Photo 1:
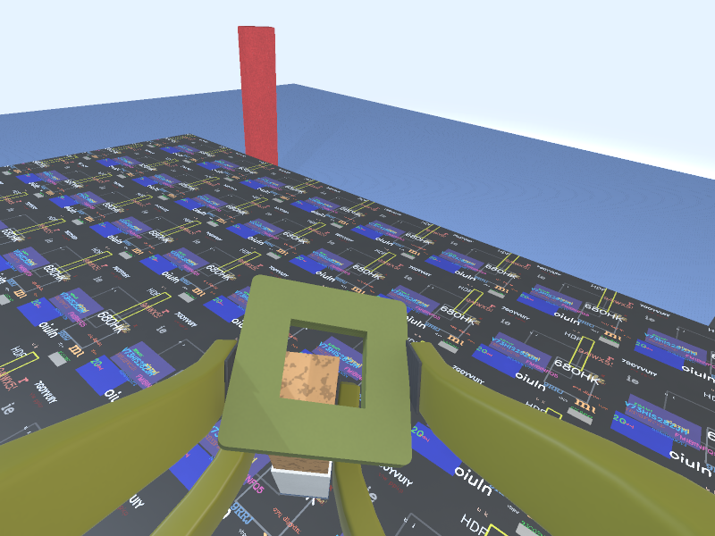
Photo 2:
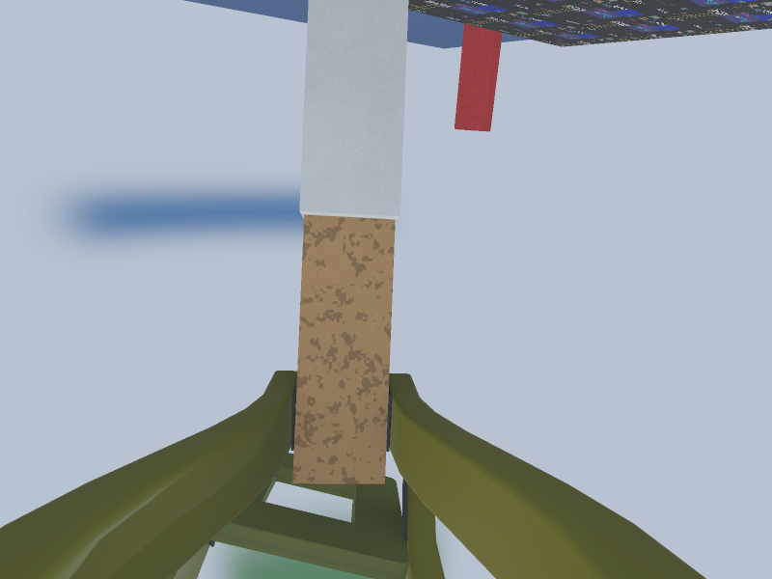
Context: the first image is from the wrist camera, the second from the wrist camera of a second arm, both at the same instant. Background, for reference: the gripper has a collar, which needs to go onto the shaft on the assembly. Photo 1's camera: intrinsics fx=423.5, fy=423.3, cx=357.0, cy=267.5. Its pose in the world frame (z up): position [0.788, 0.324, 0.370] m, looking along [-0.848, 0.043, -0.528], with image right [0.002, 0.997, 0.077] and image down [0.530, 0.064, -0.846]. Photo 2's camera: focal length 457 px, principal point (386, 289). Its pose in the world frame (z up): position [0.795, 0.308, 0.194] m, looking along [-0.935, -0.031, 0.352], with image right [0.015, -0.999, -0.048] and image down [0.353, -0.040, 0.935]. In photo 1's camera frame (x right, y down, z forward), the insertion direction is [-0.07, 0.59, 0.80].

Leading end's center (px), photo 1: (323, 367)
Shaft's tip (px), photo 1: (299, 387)
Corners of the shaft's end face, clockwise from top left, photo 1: (269, 349), (339, 357), (331, 428), (254, 420)
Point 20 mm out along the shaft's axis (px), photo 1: (296, 357)
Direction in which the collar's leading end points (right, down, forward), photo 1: [-0.28, 0.55, 0.78]
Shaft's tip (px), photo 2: (339, 466)
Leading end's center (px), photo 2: (313, 492)
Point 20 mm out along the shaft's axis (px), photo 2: (336, 547)
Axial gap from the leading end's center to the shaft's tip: 7.8 mm
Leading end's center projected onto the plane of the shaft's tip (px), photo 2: (314, 461)
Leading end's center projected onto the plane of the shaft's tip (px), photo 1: (323, 378)
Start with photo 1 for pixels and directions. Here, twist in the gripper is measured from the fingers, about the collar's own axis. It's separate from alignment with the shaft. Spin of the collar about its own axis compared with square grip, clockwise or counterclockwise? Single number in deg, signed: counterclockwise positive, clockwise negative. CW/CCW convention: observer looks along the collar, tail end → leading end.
-3
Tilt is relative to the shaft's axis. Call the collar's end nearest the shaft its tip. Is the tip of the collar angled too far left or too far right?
Too far left
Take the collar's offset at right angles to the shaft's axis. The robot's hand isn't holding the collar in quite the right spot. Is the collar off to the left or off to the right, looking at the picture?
It's off to the right.
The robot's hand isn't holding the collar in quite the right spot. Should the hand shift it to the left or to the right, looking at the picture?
It should shift it to the left.
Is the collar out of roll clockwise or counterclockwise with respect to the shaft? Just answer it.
Counterclockwise
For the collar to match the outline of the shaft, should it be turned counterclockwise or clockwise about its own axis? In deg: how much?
Clockwise, 3 degrees
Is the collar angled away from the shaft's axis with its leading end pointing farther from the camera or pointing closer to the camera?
Farther
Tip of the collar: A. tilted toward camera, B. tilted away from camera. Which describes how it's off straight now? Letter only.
B
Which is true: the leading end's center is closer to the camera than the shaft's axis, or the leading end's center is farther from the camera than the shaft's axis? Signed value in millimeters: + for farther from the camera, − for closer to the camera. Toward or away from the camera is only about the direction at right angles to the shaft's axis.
2.1
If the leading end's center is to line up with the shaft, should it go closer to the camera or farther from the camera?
Closer
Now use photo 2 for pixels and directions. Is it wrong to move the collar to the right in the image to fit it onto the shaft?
No
